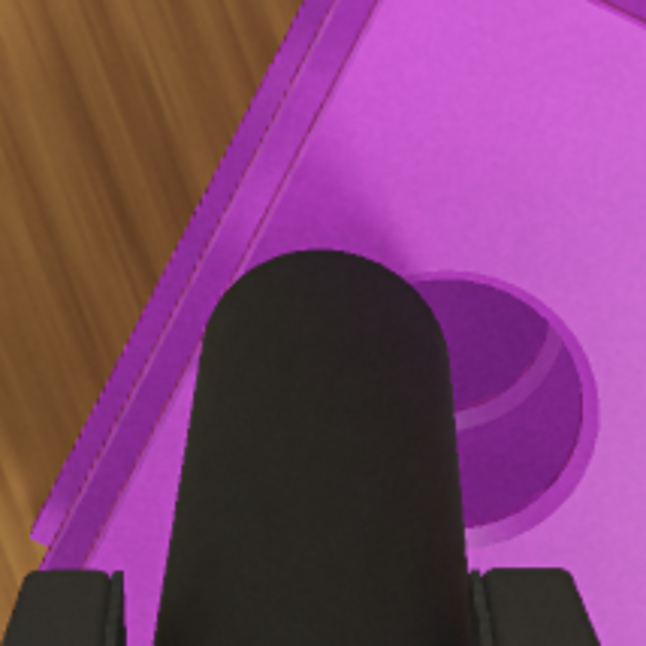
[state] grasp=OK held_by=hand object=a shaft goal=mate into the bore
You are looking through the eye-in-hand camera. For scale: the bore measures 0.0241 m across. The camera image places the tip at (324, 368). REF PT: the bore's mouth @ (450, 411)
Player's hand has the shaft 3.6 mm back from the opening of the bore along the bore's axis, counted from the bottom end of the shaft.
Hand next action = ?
Swing the shaft's rear end 2° to the right, pivoting on its tip. Move the shaft 10.7 mm to the right and 6.9 mm further from the camera. Then guide it straight in.
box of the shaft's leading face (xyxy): [200, 249, 450, 484]
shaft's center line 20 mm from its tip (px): (319, 505)
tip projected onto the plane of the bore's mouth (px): (323, 346)
